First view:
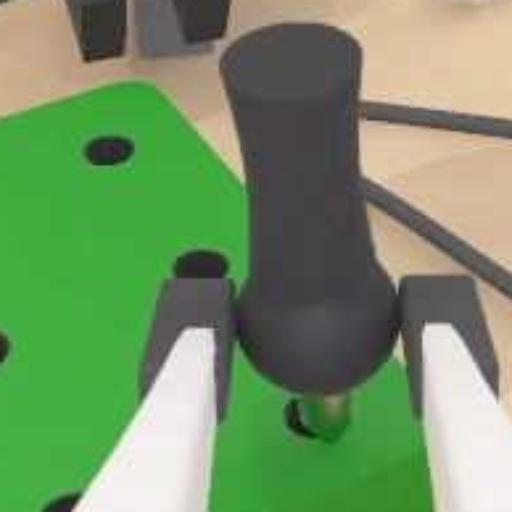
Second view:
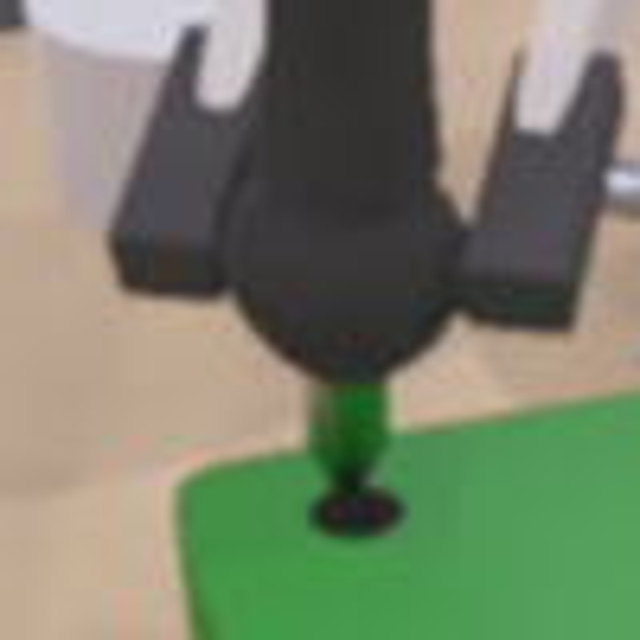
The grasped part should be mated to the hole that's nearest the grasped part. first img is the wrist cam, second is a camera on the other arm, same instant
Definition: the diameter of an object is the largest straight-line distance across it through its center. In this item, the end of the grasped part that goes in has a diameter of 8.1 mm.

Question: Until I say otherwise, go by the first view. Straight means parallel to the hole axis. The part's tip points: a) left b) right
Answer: b

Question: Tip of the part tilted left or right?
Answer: Right

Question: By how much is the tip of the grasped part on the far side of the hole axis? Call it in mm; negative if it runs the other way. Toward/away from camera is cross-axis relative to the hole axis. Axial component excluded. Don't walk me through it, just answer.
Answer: -4.2

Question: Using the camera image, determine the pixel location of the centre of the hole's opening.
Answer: x=315, y=414

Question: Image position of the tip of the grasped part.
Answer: x=330, y=434

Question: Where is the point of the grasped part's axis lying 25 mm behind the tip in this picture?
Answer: x=317, y=307

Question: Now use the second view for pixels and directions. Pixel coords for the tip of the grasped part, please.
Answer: x=346, y=484

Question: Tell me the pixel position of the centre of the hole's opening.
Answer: x=356, y=512

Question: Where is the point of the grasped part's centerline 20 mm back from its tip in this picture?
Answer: x=347, y=294

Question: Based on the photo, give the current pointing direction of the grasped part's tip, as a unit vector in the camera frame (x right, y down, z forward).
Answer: [-0.05, 0.74, 0.67]

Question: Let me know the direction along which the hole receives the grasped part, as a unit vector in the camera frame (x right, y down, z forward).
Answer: [0.01, 0.75, 0.67]

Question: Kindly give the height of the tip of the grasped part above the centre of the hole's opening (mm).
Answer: 0.3

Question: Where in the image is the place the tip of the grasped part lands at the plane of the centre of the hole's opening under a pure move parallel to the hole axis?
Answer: x=346, y=486

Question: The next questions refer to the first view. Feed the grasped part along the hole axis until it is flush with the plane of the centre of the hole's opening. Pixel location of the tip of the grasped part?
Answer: x=330, y=435
